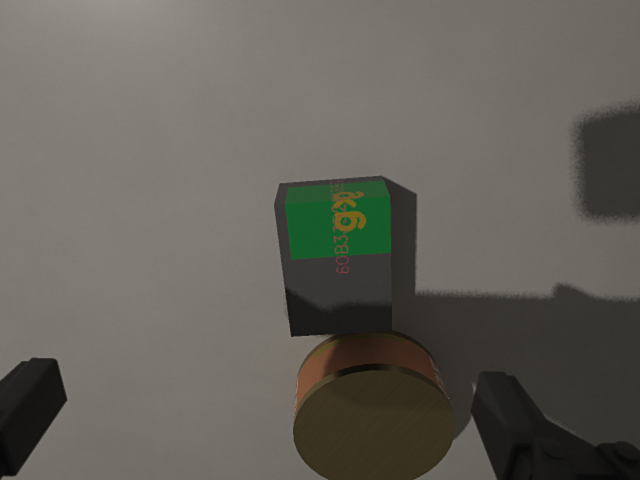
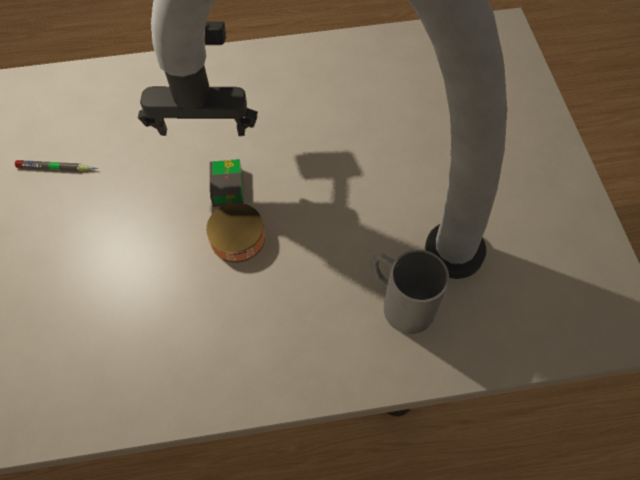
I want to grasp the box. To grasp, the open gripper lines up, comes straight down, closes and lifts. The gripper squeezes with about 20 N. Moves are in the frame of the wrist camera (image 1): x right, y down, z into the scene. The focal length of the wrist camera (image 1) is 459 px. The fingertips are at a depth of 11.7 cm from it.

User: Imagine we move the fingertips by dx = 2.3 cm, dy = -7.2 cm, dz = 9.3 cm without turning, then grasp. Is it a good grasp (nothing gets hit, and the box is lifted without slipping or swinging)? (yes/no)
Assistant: no

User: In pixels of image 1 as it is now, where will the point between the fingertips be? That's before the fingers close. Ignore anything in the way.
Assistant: (341, 163)

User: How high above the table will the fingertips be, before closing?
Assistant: 0.5 cm

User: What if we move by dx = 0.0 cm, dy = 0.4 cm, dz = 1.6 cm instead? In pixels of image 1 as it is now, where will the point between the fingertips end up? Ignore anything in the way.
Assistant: (276, 381)

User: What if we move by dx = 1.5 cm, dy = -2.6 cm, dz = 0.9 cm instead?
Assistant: (329, 281)

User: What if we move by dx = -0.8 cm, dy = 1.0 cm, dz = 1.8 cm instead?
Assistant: (249, 399)

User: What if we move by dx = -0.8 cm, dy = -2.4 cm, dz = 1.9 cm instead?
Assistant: (248, 283)

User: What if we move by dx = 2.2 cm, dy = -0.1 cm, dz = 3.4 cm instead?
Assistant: (346, 349)

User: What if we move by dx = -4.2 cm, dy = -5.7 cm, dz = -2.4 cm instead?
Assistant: (48, 143)

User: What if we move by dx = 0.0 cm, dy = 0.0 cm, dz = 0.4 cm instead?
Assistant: (271, 381)

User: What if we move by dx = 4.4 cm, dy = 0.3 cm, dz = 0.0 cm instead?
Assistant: (441, 397)
